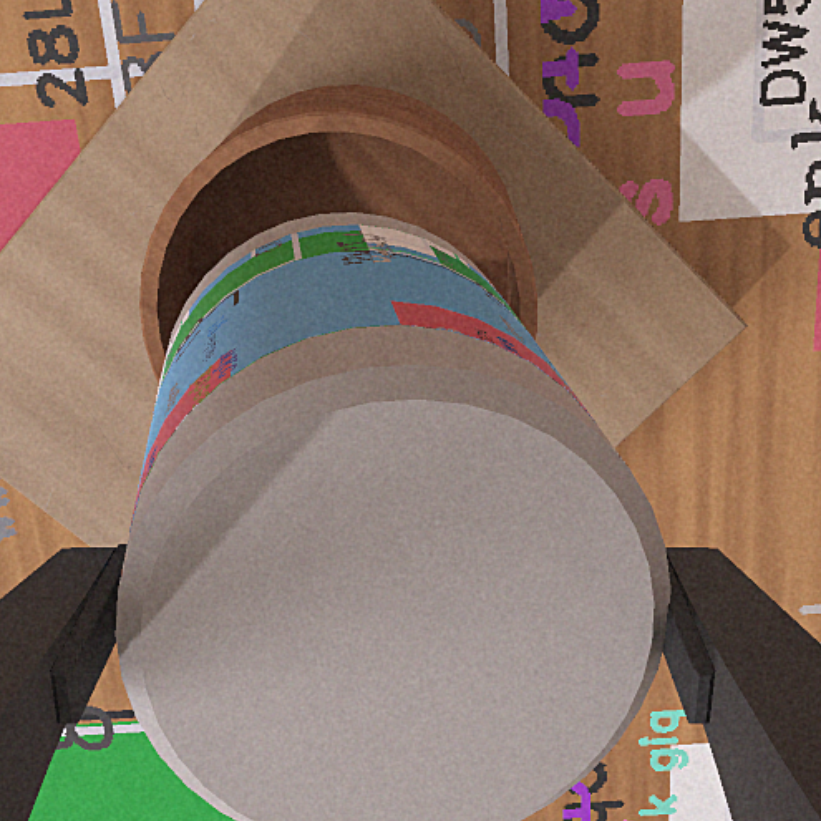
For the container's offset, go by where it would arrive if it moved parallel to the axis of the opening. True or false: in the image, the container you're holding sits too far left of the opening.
False
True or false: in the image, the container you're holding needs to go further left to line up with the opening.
True
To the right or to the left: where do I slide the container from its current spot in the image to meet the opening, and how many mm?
To the left, 2.6 mm
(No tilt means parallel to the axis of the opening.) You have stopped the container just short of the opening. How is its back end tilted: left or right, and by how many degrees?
Right, 7°
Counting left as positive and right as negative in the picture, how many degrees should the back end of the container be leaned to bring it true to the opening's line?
7°
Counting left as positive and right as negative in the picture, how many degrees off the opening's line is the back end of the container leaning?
-7°
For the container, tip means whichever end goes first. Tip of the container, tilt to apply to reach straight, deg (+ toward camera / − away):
2°
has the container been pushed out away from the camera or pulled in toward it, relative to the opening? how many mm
pushed out away from the camera, 6.2 mm
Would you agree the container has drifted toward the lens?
No
